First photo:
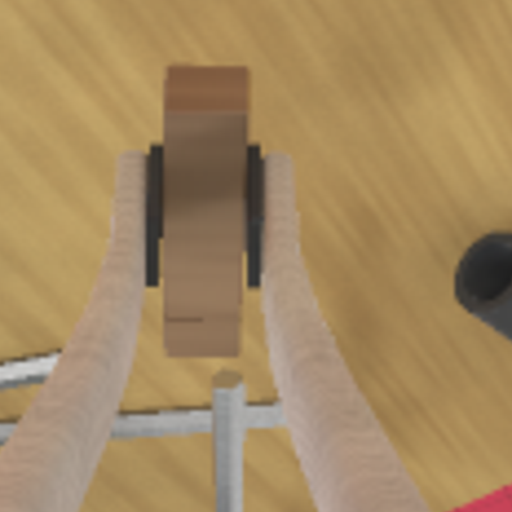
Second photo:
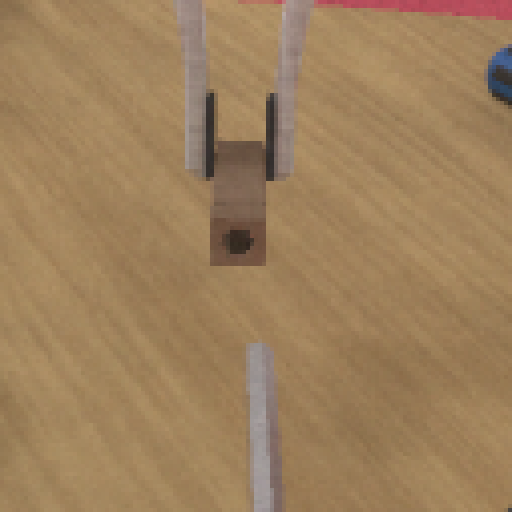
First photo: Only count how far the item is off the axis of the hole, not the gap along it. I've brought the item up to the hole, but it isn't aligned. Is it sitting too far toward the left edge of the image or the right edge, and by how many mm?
The right edge, 3.5 mm
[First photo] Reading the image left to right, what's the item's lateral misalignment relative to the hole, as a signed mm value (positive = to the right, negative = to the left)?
+3.5 mm
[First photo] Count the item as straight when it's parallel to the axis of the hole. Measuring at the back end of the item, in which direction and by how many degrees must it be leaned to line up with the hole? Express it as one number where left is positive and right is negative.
+2°
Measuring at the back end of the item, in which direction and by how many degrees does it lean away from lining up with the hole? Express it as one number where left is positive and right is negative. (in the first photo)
-2°
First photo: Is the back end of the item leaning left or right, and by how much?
Right, 2°
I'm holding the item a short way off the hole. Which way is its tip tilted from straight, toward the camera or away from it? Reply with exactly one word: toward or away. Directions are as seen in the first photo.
toward
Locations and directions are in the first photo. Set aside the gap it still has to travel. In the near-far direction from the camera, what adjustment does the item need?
Move it nearer the camera.
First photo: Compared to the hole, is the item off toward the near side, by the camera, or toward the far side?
Toward the far side, 9.8 mm.
